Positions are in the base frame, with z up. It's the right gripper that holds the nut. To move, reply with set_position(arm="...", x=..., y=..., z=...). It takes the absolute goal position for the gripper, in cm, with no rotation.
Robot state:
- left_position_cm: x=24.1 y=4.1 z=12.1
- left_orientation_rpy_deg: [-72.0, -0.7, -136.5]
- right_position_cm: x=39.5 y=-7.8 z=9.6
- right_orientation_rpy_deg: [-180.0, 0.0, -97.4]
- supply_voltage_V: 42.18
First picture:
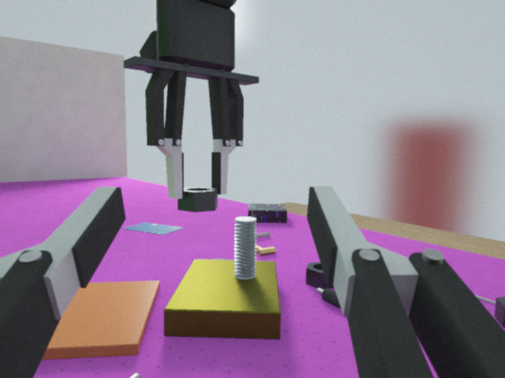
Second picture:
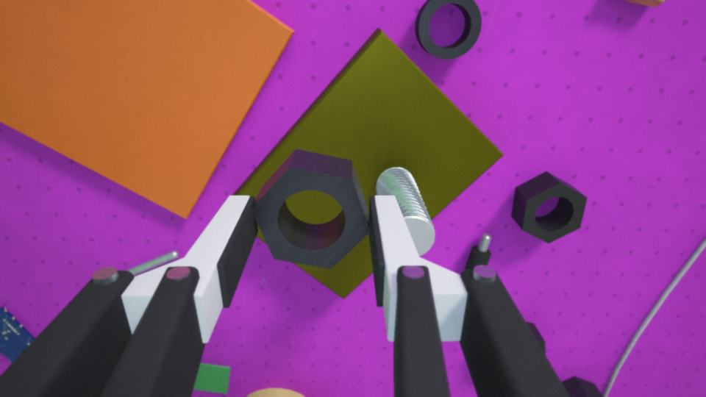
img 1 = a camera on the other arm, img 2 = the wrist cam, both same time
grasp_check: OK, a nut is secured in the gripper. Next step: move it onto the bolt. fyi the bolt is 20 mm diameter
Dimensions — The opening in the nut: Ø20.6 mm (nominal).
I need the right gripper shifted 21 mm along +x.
set_position(arm="right", x=41.6, y=-7.8, z=9.6)

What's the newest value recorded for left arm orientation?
[-72.0, -0.7, -136.5]
